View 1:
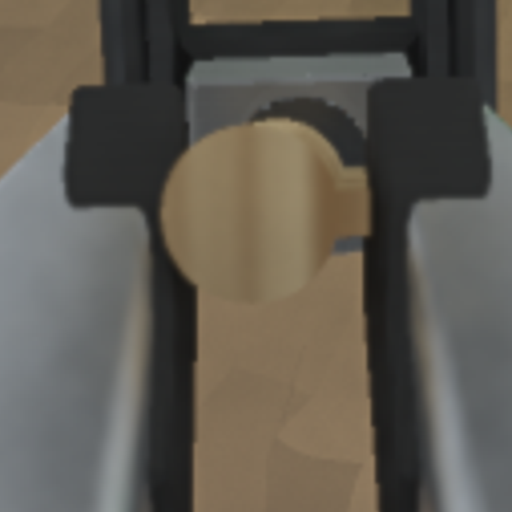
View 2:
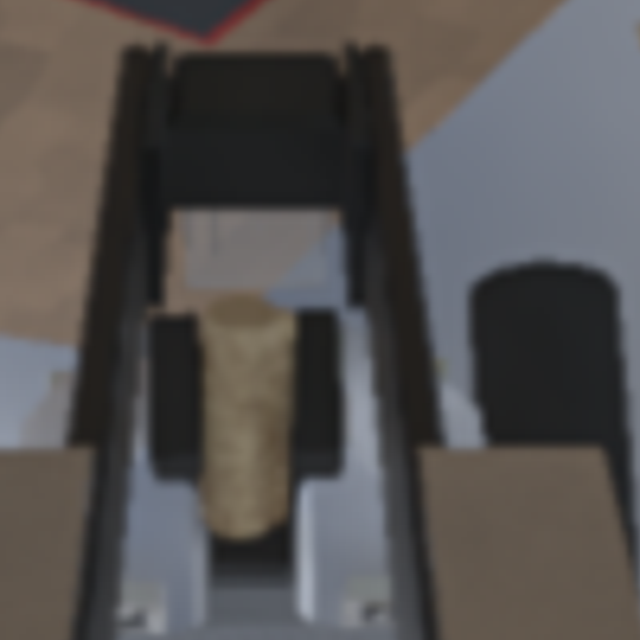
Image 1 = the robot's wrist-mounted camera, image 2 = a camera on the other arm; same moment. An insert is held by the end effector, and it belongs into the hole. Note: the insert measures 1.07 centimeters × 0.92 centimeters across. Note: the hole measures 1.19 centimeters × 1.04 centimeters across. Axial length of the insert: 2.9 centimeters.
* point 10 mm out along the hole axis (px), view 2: (256, 321)
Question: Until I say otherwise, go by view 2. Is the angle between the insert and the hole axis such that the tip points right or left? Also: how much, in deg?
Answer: 1° right
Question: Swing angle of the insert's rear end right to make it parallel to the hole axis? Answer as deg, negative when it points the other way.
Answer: 1
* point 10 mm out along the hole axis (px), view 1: (300, 198)
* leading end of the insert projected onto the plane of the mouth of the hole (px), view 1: (280, 163)
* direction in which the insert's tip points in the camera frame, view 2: [0.02, -0.93, -0.37]
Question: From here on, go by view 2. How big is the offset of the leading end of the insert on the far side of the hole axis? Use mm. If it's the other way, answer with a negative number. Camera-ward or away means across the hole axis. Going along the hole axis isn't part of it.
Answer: -0.5
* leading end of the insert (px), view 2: (243, 312)
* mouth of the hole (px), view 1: (301, 168)
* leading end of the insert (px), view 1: (278, 187)
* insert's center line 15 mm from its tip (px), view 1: (265, 199)
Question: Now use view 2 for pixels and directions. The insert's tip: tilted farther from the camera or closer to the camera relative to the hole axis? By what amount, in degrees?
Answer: 10° farther
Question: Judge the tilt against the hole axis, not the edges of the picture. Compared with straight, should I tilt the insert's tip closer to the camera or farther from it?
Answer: Closer to the camera.
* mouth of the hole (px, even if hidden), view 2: (256, 254)
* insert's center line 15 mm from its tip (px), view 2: (240, 419)
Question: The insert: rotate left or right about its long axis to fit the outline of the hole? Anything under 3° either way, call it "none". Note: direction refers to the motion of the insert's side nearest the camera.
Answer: none
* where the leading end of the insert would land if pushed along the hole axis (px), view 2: (242, 257)
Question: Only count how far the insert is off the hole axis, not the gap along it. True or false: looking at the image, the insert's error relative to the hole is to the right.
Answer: False
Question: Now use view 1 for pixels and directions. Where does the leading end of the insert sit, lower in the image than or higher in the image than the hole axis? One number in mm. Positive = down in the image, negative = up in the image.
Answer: -0.4
